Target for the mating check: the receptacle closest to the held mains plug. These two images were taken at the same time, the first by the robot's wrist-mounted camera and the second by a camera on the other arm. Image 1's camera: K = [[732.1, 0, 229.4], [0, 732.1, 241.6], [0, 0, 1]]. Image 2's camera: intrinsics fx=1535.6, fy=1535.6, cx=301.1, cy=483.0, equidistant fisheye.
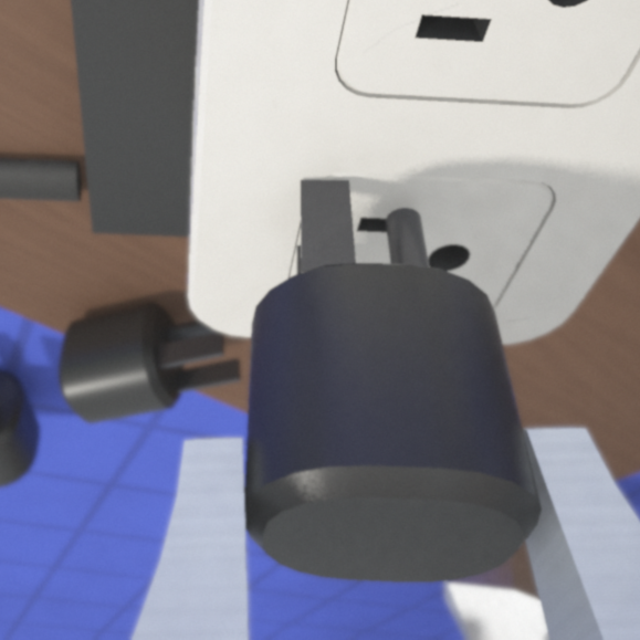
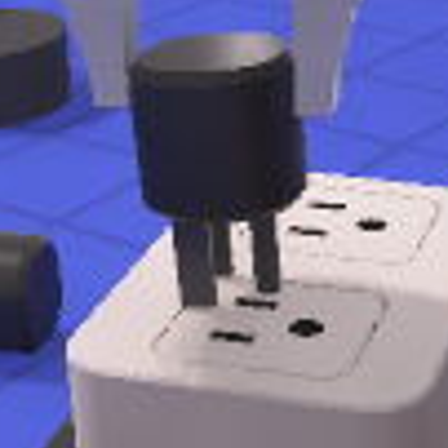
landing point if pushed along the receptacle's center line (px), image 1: (358, 212)
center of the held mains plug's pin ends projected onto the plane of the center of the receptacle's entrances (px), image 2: (236, 294)
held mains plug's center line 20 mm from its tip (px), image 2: (225, 185)

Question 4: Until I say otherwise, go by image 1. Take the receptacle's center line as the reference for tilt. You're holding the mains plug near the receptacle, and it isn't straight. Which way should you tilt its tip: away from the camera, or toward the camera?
toward

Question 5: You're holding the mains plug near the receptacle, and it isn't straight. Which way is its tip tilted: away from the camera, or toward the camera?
away
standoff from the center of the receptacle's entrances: 0.8 mm
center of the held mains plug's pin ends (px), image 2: (236, 290)
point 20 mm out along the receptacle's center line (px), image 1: (437, 374)
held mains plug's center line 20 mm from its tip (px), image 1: (370, 337)
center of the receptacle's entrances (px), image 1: (409, 256)
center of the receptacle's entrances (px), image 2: (273, 323)

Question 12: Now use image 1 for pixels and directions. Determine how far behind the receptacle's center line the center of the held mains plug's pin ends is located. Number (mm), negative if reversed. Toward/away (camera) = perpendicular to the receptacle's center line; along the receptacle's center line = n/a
-11.5

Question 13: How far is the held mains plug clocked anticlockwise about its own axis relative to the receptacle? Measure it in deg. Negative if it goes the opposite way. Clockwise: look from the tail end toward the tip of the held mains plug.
6

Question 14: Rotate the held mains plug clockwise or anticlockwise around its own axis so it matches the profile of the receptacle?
clockwise
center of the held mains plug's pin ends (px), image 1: (359, 216)

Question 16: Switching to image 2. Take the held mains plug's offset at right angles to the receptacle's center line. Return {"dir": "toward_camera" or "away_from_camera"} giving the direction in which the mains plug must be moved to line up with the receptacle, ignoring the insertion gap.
{"dir": "toward_camera"}

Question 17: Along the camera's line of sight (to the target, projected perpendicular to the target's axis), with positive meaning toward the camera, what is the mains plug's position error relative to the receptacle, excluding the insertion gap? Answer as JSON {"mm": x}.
{"mm": -11.2}
